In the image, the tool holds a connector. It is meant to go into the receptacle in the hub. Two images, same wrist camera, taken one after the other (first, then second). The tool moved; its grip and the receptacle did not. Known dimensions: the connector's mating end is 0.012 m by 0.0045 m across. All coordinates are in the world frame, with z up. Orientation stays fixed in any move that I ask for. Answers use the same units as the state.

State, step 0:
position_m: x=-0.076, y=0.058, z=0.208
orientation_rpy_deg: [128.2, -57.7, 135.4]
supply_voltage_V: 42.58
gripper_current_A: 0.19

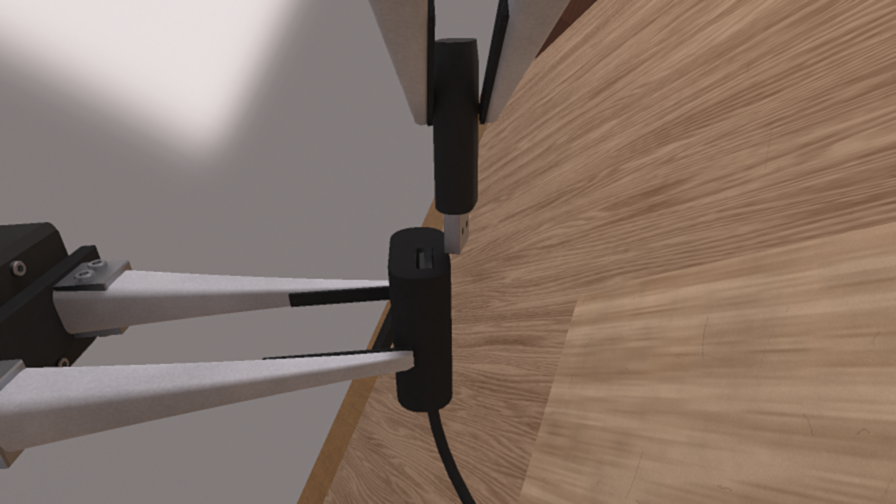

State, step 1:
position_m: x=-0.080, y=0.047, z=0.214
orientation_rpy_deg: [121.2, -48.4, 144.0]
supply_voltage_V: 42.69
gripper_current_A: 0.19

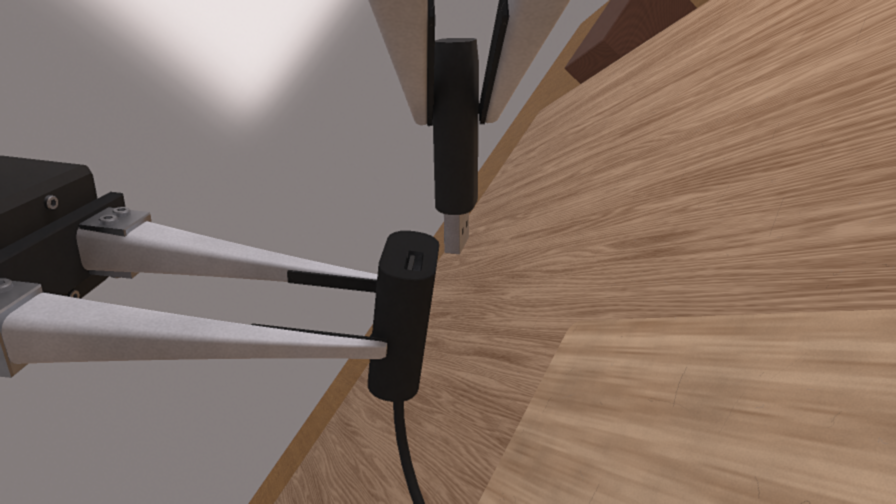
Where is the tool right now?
x=-0.080, y=0.047, z=0.214
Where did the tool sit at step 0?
x=-0.076, y=0.058, z=0.208
